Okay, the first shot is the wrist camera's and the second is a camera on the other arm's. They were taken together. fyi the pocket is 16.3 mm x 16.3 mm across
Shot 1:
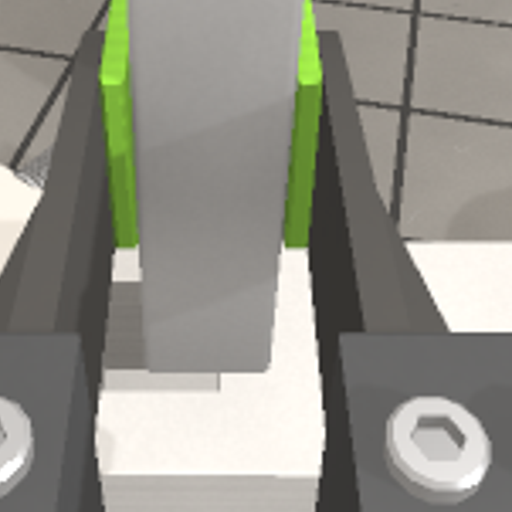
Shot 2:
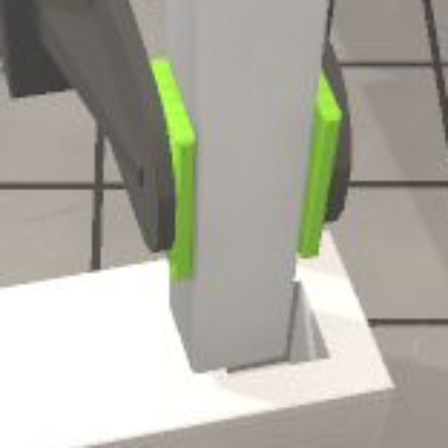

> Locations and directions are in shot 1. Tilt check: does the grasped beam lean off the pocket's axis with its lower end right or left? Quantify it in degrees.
left, 1 degree

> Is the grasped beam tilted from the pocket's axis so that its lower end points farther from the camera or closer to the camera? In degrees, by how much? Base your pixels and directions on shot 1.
0 degrees

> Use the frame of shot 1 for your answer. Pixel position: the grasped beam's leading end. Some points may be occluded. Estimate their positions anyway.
(206, 320)

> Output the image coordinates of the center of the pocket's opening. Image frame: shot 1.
(154, 333)

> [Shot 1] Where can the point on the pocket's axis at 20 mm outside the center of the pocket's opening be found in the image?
(149, 224)

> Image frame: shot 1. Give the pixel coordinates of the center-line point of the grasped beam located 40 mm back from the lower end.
(212, 68)

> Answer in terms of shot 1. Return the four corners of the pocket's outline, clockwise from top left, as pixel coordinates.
(96, 281), (219, 281), (220, 392), (82, 391)

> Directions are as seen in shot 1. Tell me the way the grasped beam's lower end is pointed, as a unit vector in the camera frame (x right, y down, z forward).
[-0.02, 0.79, 0.61]

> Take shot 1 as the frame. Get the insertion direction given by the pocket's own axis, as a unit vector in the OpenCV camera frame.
[-0.01, 0.79, 0.61]

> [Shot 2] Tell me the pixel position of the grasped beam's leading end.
(227, 328)

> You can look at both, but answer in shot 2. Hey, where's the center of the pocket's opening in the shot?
(265, 327)

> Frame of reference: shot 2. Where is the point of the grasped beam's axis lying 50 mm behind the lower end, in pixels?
(242, 34)

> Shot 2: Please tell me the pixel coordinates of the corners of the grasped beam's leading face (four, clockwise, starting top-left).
(168, 302), (259, 284), (287, 355), (192, 375)

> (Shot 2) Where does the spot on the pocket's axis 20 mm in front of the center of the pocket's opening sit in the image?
(276, 231)

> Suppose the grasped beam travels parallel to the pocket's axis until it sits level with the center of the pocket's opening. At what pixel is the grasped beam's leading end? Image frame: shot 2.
(226, 337)

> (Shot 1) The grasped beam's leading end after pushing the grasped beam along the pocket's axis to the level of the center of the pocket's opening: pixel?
(206, 330)
